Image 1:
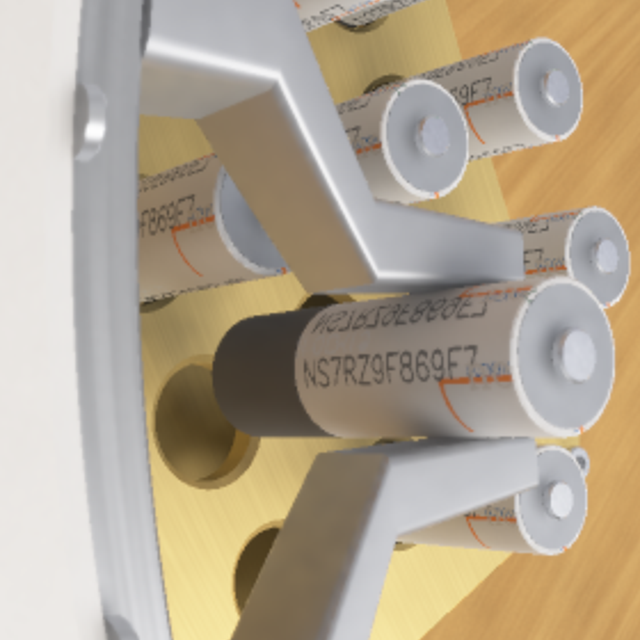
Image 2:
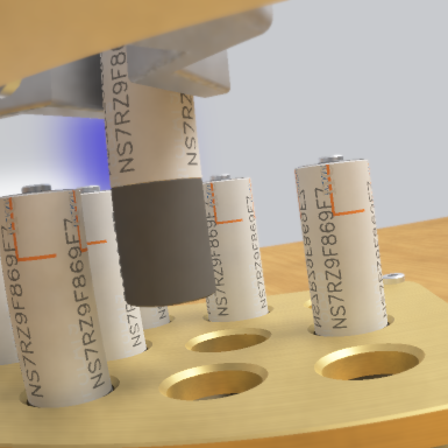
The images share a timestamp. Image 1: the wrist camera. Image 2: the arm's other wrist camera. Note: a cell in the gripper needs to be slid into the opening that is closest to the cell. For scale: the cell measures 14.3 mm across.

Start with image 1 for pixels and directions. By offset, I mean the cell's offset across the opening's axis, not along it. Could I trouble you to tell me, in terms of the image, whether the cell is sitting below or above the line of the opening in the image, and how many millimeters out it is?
Above, 5.3 mm
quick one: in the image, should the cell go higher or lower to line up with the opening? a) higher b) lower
b
